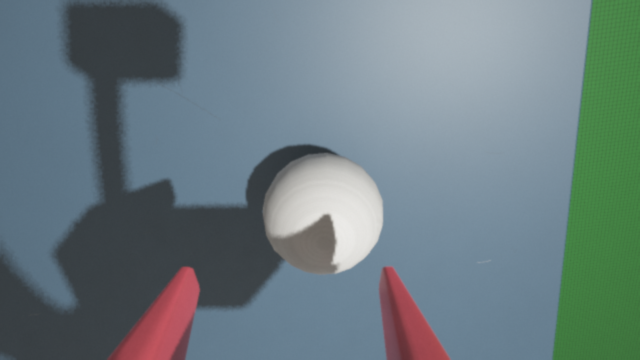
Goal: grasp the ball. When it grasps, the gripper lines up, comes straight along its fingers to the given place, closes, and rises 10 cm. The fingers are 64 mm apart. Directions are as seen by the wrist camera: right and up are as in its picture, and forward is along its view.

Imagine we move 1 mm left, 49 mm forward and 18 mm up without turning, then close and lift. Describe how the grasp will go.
A finger hits the ball on the way in.
